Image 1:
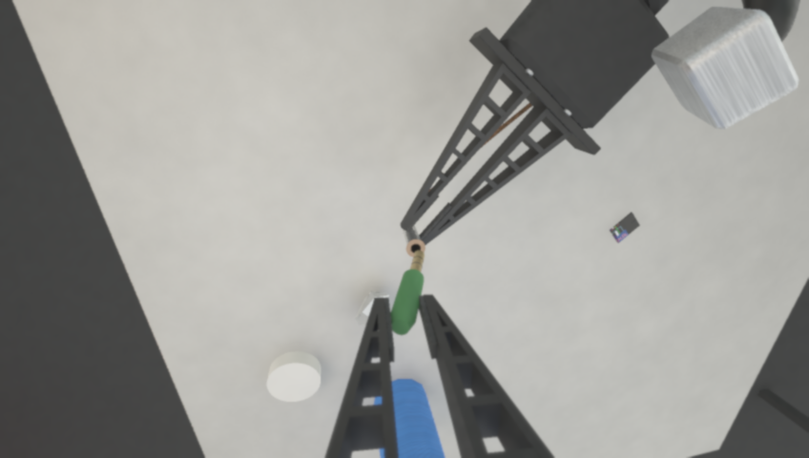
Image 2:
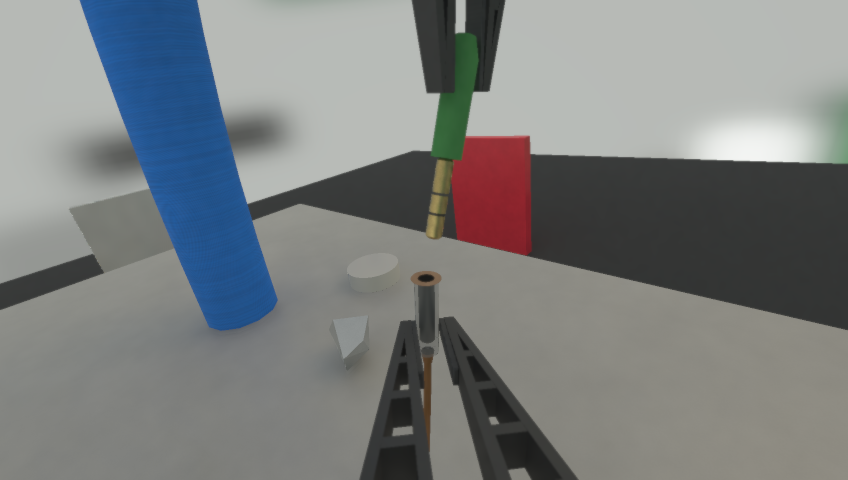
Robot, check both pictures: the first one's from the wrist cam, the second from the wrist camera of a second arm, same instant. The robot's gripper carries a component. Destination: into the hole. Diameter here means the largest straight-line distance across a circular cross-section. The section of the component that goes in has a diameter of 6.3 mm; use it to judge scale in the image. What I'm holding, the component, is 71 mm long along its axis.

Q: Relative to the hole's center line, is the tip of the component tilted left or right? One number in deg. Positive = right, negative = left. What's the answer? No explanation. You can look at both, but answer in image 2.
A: -10
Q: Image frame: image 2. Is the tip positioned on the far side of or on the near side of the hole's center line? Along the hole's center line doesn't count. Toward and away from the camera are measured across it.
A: Near side
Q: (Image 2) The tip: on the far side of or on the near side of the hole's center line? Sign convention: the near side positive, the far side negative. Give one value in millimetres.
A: 2.7
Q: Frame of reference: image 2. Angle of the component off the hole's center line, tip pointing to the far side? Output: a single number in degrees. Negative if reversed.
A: -11
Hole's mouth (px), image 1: (415, 248)
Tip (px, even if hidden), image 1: (419, 254)
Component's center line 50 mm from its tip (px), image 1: (407, 299)
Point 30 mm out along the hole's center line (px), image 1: (422, 269)
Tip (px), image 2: (433, 238)
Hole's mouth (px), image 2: (426, 278)
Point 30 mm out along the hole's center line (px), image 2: (424, 207)
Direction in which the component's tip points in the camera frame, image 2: [-0.15, 0.97, 0.21]
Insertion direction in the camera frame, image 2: [0.02, 0.92, 0.39]
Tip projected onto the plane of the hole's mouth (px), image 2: (433, 281)
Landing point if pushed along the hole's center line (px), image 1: (415, 242)
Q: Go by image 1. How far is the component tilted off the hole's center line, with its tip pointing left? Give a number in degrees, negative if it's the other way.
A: -14
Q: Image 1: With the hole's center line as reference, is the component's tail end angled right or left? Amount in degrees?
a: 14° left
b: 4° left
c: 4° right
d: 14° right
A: a
